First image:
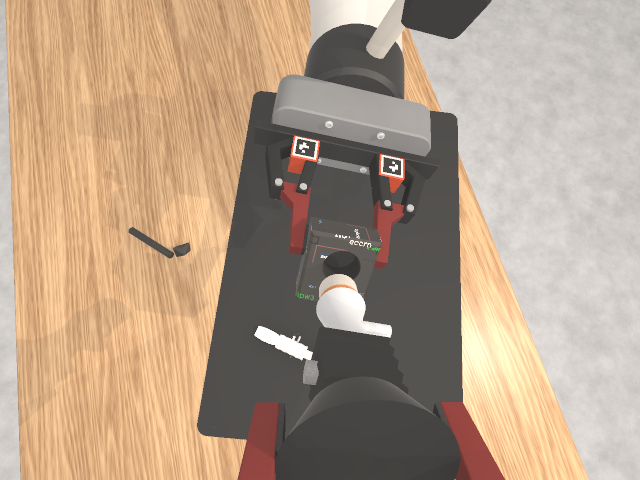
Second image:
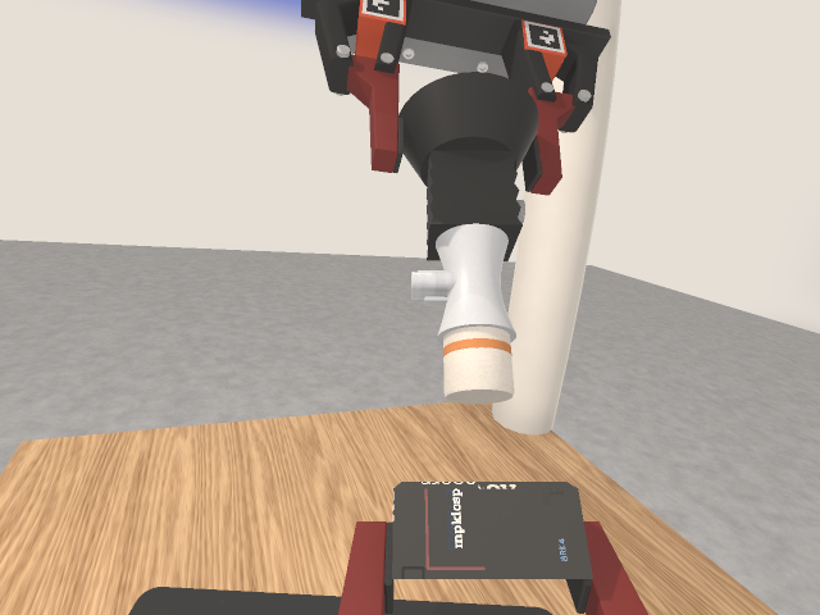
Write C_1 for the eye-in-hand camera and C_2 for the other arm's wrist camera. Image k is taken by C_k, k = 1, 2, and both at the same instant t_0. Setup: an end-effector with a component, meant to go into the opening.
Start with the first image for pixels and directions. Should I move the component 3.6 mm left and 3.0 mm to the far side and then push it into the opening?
Not yet. That move goes the wrong way. Tilt the component's rear end 6 degrees to the far side, pivoting on its leading end. Move the component 3.6 mm right and 3.0 mm to the far side. Then slide it straight in.
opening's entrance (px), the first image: (341, 267)
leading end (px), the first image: (337, 289)
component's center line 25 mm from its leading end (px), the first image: (342, 319)
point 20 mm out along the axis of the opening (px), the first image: (344, 288)
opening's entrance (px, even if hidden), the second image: (467, 492)
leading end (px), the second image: (479, 397)
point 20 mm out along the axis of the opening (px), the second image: (463, 414)
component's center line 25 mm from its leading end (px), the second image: (474, 312)
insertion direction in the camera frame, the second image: [0.00, 0.88, -0.48]
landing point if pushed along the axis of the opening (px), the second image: (486, 491)
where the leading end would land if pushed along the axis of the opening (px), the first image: (334, 264)
